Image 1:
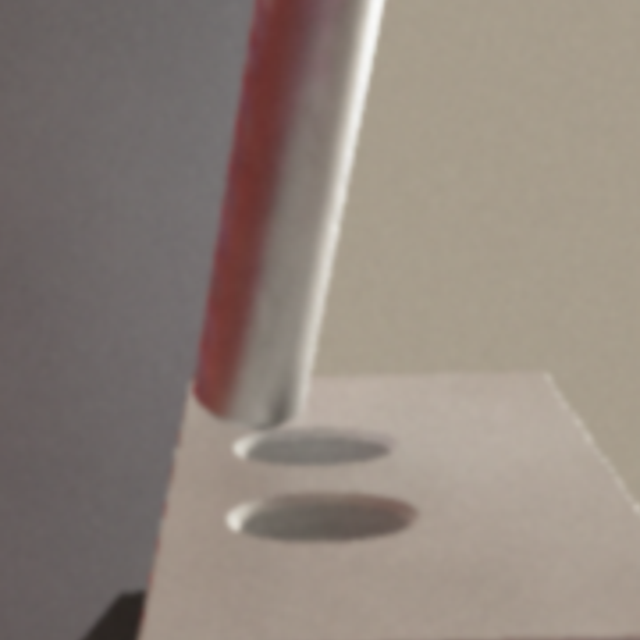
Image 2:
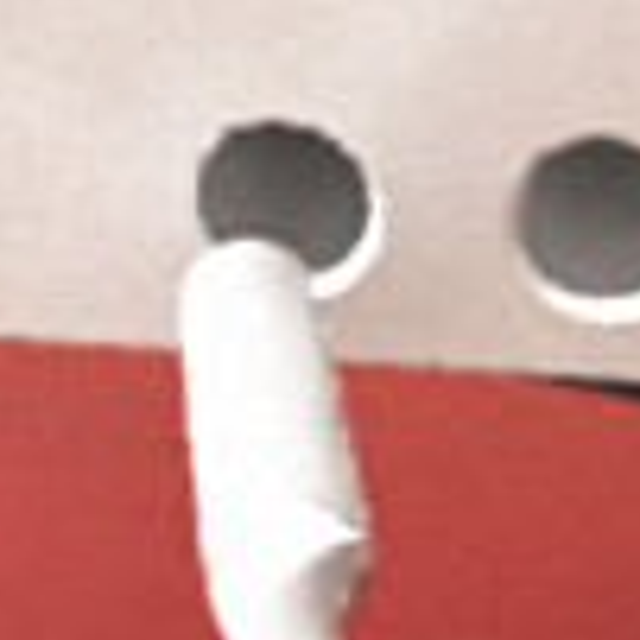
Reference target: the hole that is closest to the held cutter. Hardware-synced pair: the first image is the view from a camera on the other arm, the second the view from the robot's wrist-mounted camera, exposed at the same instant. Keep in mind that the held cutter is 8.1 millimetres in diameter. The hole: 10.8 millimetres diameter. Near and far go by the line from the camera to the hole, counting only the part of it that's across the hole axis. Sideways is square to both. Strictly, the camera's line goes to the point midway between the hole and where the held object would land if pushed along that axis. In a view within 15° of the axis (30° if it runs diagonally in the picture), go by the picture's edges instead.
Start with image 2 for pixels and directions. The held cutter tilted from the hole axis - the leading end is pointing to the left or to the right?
Left
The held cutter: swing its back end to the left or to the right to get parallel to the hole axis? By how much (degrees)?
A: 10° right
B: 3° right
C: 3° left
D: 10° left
D
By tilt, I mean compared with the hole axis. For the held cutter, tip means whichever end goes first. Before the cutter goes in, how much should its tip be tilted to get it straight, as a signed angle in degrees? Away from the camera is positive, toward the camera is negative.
-16°
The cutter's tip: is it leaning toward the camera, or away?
away
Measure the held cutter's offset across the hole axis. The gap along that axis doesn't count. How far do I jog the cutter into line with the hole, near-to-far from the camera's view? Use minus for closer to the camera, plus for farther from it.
-5 mm
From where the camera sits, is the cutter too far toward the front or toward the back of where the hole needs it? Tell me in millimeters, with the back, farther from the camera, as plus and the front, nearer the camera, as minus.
+5 mm
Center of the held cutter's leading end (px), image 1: [246, 407]
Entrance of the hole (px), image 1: [317, 445]
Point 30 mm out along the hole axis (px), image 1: [308, 18]
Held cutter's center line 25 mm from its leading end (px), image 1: [304, 77]
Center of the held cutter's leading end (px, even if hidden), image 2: [250, 302]
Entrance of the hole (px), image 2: [281, 208]
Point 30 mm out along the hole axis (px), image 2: [162, 469]
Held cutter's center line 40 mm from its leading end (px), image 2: [288, 553]
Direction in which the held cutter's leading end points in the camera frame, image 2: [-0.07, -0.38, 0.92]
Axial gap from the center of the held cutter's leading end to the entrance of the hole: 3 mm
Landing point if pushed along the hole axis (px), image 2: [259, 282]
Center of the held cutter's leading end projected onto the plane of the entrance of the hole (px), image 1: [247, 442]
